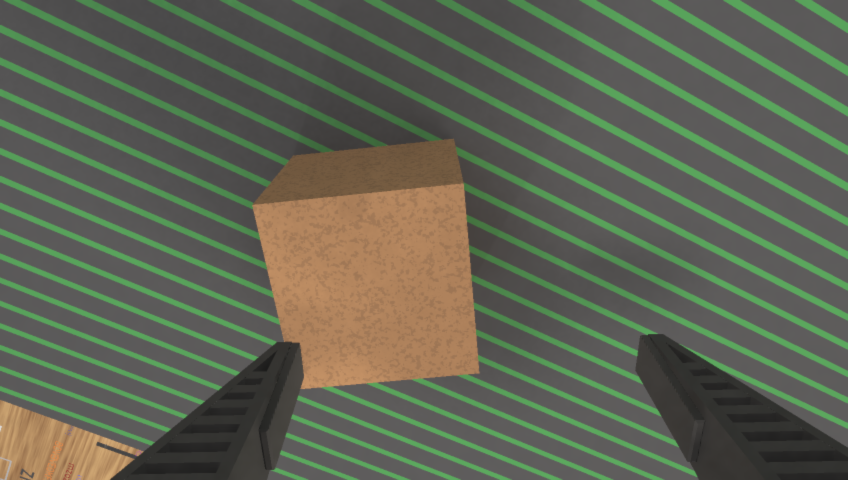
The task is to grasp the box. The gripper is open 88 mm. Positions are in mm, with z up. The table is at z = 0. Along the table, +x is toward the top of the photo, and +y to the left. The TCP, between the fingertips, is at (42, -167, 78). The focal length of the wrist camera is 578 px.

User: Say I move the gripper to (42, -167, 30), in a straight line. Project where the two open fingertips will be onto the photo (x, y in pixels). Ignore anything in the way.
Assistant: (329, 278) and (589, 273)

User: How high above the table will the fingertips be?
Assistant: 30 mm

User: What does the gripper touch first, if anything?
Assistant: The box

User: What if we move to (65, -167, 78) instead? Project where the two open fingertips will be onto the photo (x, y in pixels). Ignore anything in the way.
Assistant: (295, 282) and (650, 274)

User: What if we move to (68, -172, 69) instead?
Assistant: (322, 258) and (660, 251)
